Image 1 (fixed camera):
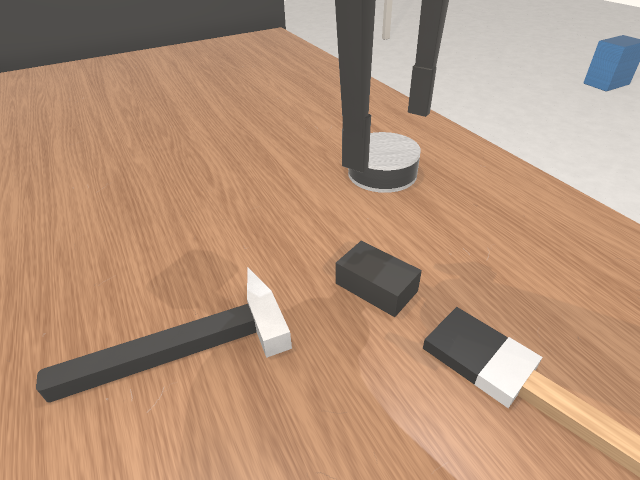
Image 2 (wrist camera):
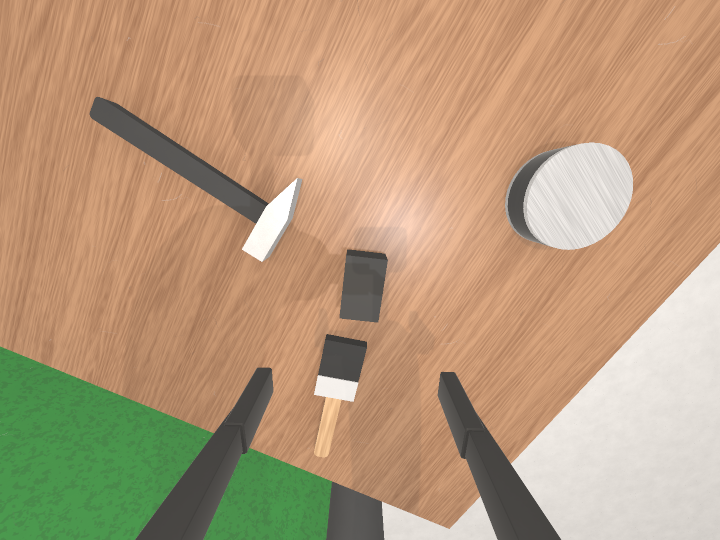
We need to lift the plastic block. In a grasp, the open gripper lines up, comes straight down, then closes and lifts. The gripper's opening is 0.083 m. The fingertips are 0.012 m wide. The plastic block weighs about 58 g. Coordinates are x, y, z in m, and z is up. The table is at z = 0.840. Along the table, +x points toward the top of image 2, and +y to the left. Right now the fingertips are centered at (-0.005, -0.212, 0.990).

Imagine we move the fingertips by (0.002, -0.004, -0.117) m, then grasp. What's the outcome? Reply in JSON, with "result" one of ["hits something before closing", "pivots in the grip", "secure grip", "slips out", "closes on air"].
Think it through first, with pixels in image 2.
Open fingertips: (317, 292) and (408, 294)
Their height above the table: 0.033 m
Way in: clear.
Between the pads: nothing. They close 0.007 m short of it.
Answer: {"result": "closes on air"}
